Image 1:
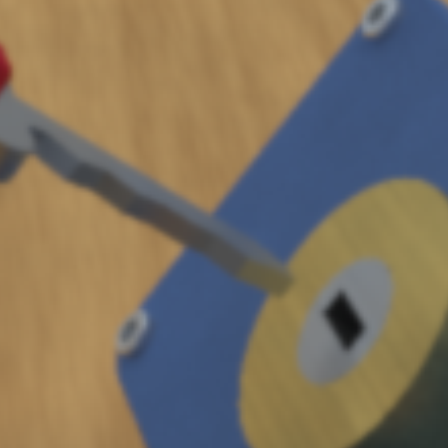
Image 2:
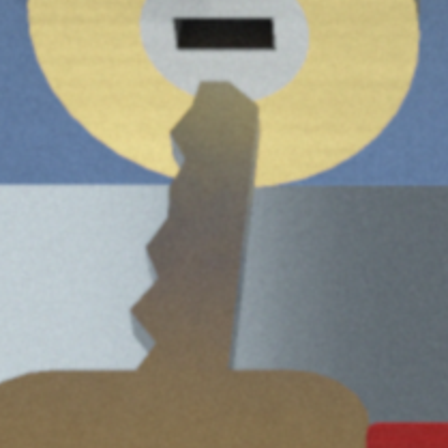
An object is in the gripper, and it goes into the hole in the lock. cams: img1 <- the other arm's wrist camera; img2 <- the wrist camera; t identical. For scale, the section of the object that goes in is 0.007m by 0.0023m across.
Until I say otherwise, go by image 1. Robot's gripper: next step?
It's lined up and straight, so push it straight in.
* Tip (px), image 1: [285, 284]
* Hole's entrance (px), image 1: [344, 320]
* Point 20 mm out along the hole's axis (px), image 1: [178, 222]
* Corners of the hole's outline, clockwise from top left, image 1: [342, 288], [367, 328], [346, 353], [322, 313]
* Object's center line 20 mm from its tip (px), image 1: [113, 182]
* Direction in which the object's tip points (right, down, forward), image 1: [0.75, 0.45, 0.48]
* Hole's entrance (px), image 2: [224, 33]
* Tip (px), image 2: [215, 93]
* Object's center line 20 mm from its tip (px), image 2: [190, 270]
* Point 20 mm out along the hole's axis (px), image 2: [201, 199]
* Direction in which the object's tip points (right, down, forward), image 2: [0.00, -0.74, 0.68]
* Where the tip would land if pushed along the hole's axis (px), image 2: [223, 34]
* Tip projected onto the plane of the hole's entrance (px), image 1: [345, 320]
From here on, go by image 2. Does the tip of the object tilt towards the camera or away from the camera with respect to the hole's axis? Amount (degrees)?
0.0 degrees
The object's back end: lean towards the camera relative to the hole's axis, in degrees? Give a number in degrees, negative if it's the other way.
0.0
